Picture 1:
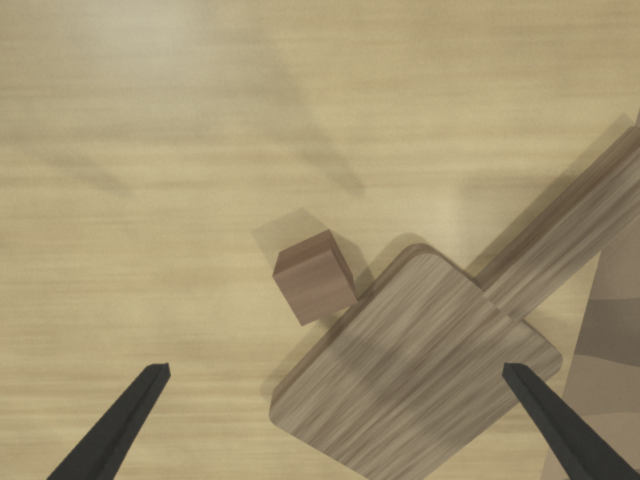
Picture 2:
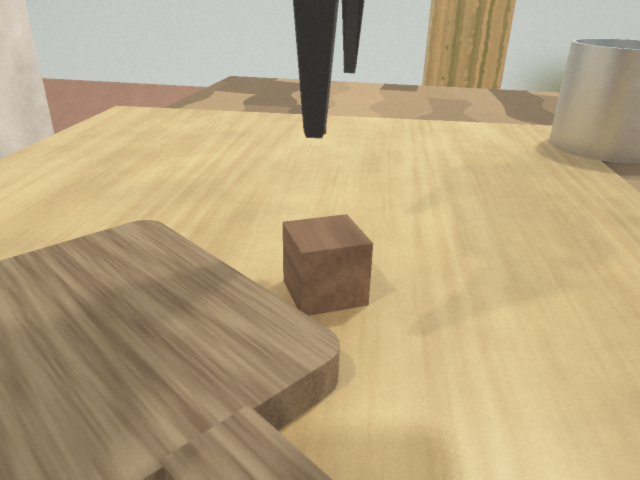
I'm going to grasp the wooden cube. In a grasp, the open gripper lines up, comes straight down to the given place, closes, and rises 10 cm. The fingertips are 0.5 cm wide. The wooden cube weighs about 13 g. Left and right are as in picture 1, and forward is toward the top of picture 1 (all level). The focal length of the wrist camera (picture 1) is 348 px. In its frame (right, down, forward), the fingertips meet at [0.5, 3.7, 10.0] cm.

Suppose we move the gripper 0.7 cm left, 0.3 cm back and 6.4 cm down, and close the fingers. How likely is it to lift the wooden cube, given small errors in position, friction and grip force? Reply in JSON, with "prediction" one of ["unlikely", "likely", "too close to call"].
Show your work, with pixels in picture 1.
Open fingertips: [212, 278] and [417, 278]
Their height above the table: 1.7 cm
Way in: clear.
The fingers overlap it by 1.1 cm from their tips.
Width at the pads: 3.2 cm
Once gripped, the pads press on it about 25° from head-on.
Weight: about 13 g
Center of mass: [316, 275], 0.0 cm horizontally from the middle of where it's gripped
The pads can hold that.
Answer: {"prediction": "likely"}
